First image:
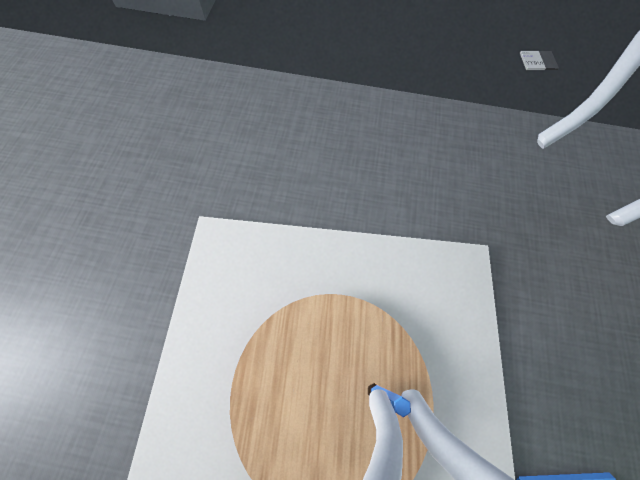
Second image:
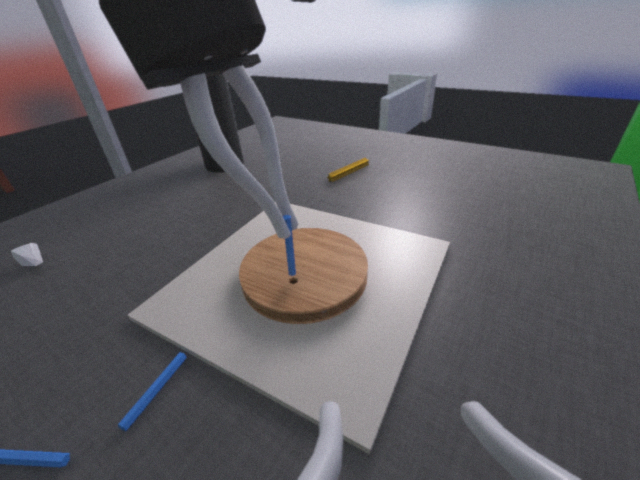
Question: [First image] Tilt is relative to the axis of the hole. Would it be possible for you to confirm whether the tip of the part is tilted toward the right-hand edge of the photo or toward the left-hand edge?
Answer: It is tilted toward the right-hand edge.
